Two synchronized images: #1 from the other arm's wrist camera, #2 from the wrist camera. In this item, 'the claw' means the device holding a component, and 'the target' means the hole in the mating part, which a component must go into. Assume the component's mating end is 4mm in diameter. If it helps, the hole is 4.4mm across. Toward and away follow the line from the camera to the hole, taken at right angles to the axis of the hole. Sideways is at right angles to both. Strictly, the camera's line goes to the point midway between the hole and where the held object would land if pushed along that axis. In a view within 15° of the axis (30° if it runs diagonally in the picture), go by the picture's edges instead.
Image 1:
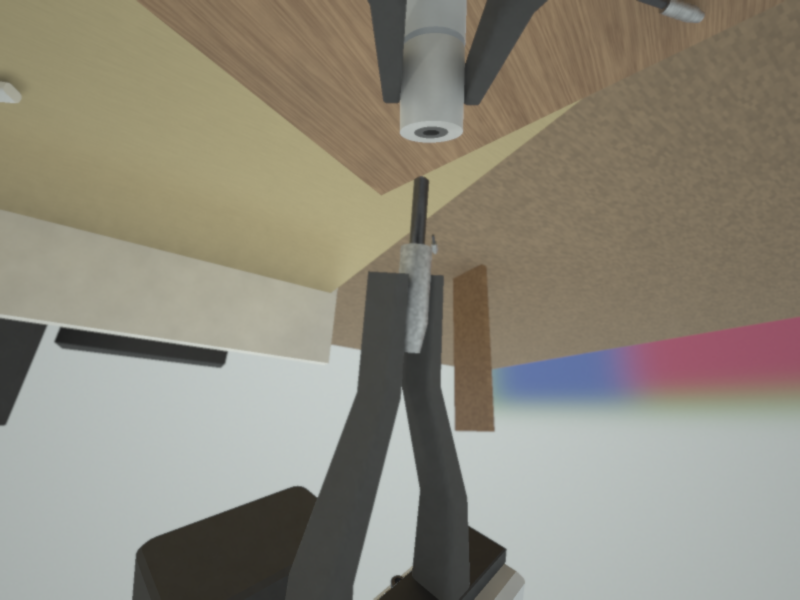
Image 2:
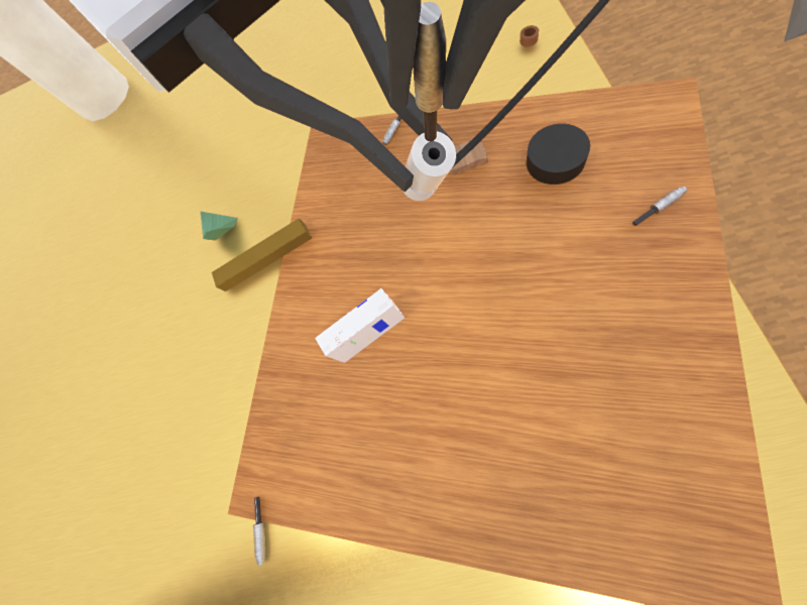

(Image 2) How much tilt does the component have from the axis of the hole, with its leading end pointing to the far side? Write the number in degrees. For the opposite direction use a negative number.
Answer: 0
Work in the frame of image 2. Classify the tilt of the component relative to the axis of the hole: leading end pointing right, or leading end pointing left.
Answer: Right
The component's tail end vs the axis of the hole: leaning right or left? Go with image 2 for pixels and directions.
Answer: Left
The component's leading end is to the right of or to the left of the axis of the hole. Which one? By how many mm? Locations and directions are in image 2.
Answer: Left, 3.5 mm
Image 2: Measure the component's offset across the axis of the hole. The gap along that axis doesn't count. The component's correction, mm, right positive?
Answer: 3.5 mm
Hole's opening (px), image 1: (431, 132)
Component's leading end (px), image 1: (421, 178)
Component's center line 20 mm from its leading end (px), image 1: (416, 255)
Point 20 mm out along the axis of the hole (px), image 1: (429, 212)
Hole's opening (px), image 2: (433, 153)
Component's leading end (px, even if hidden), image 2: (430, 136)
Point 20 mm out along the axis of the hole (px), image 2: (448, 126)
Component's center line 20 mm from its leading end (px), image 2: (429, 93)
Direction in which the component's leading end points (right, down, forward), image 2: [0.09, 0.11, 0.99]
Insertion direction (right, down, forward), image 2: [-0.13, 0.00, 0.99]
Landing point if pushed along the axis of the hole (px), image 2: (423, 152)
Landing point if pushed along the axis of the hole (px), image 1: (422, 128)
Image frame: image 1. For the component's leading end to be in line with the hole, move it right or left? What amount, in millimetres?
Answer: Right, 2.2 mm
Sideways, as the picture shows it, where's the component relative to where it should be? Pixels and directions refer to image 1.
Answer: Too far left
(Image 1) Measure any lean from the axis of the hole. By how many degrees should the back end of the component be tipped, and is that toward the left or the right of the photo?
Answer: 3°, toward the right.
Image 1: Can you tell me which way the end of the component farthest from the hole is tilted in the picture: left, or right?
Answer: Left
